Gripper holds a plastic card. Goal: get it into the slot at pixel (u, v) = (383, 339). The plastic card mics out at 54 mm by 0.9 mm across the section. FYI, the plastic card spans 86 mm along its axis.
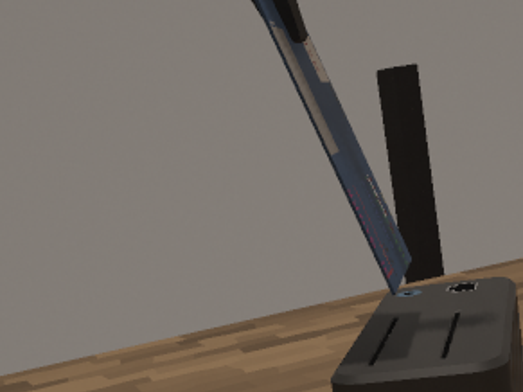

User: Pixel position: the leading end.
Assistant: (403, 276)
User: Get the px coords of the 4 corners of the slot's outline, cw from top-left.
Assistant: (393, 318), (397, 318), (372, 364), (367, 365)
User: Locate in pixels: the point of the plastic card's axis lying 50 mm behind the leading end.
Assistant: (326, 110)
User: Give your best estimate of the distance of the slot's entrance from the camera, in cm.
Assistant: 29.3 cm
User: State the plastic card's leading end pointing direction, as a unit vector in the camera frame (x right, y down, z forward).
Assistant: [0.43, 0.88, 0.20]
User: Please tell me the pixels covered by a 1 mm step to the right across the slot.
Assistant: 3.5
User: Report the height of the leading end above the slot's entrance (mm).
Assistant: 16.8 mm
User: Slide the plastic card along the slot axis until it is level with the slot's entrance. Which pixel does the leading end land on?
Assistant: (411, 333)
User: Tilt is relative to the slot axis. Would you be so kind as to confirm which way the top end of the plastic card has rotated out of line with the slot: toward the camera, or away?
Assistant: Away
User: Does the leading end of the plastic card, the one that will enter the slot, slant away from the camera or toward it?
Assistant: toward
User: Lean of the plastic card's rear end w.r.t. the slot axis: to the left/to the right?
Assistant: Left
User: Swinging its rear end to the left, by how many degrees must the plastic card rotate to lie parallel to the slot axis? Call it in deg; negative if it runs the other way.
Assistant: -17
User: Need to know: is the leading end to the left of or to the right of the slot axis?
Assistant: Right
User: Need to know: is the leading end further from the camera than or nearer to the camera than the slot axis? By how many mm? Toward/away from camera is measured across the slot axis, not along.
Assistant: Hard to tell from this view: probably between 0.0 mm and 10.0 mm further. A closer look or another angle would help.
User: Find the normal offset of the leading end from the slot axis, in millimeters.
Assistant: 8.5 mm
